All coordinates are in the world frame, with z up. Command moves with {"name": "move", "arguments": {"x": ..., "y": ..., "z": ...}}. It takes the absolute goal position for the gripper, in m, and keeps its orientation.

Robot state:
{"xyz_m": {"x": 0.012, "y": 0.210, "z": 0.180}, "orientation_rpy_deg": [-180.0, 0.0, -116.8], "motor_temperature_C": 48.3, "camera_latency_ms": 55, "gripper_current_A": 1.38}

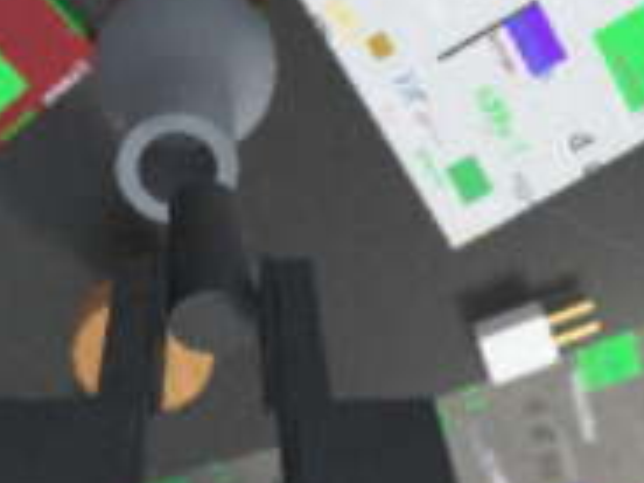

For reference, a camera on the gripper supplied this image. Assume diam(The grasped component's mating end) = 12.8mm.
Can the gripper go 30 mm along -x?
{"name": "move", "arguments": {"x": -0.018, "y": 0.210, "z": 0.180}}
